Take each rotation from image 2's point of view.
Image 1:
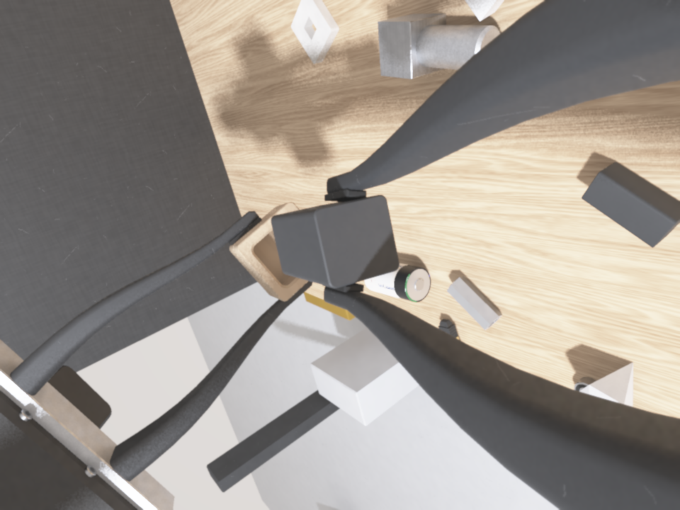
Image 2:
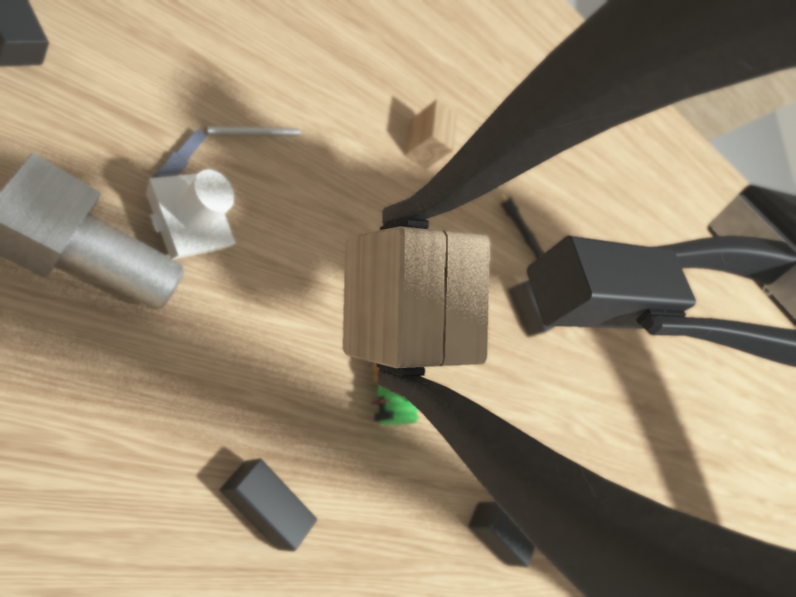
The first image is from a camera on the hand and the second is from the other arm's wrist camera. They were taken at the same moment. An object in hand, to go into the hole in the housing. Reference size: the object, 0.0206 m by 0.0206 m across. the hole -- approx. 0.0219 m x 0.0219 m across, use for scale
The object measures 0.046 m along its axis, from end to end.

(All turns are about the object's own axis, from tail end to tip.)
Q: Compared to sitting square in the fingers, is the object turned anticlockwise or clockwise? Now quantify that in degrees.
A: 15° clockwise

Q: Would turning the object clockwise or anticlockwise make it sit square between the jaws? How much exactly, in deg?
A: 15° anticlockwise
